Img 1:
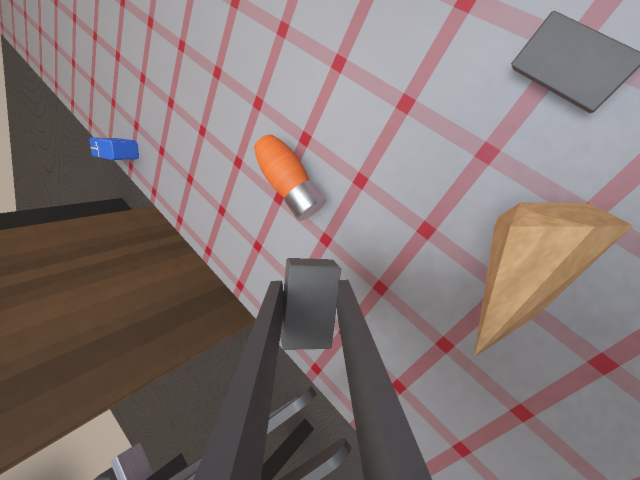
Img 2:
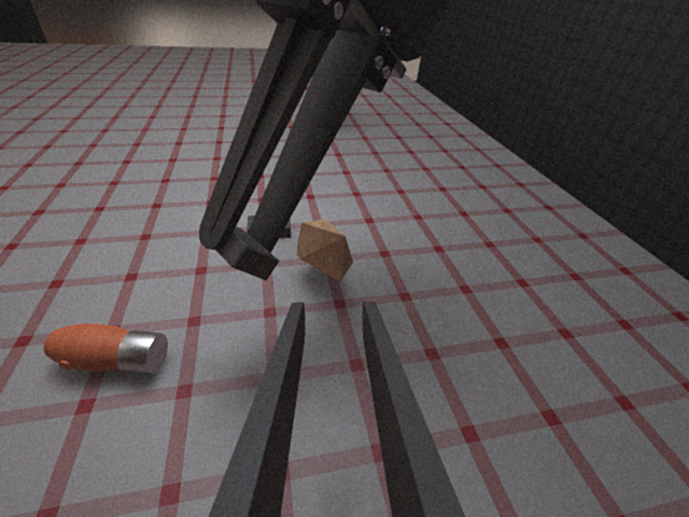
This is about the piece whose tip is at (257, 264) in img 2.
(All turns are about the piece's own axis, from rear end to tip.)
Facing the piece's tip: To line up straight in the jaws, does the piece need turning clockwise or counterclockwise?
counterclockwise

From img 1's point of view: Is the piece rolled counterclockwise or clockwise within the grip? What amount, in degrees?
11° counterclockwise

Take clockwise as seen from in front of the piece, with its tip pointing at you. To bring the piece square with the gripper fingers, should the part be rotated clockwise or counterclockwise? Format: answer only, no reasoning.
counterclockwise

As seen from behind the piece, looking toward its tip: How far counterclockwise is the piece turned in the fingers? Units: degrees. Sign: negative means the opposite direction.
+11
